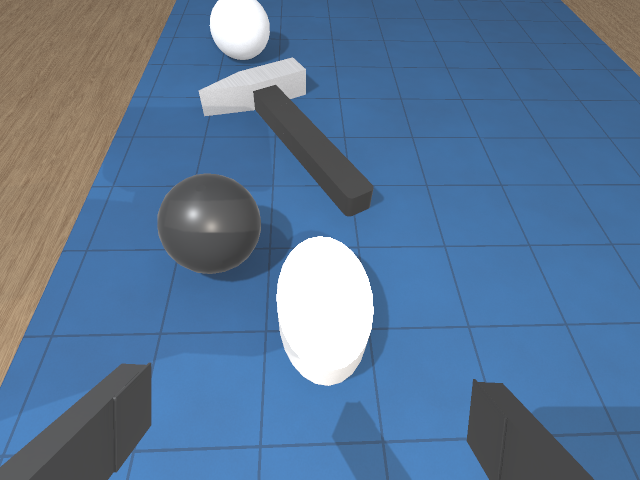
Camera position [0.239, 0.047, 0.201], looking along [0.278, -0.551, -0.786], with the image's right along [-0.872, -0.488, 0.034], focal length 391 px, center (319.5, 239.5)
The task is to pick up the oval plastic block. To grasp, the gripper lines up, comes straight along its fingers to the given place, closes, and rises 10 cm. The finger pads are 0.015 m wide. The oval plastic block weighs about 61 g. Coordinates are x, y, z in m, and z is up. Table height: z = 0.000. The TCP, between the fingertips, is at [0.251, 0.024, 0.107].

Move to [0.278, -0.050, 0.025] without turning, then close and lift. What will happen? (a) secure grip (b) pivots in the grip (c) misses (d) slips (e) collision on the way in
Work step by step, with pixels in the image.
Open fingertips: [262, 289] and [404, 296]
Their height above the table: 0.025 m
Way in: clear.
The fingers overlap it by 0.002 m from their tips.
Width at the pads: 0.050 m
Once gripped, the pads press on it about 10° from head-on.
Weight: about 61 g
Center of mass: [323, 305]
The pads can hold that.
Answer: a
